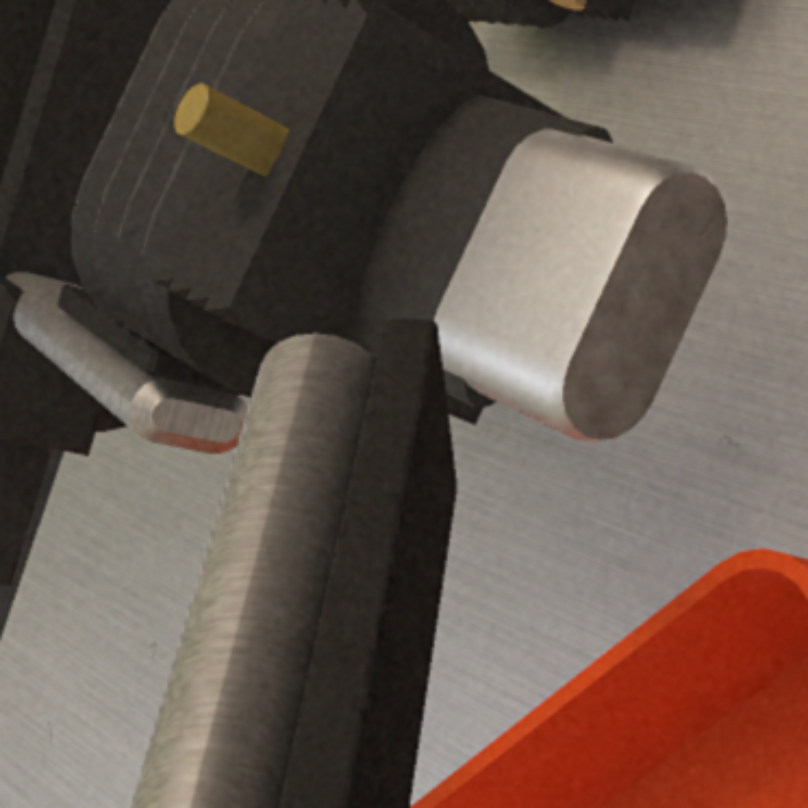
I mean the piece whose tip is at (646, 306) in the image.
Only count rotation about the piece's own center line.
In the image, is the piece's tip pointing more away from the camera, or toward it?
Toward
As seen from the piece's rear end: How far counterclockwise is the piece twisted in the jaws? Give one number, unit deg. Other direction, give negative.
+9
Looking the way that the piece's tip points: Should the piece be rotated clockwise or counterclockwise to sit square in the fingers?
Clockwise
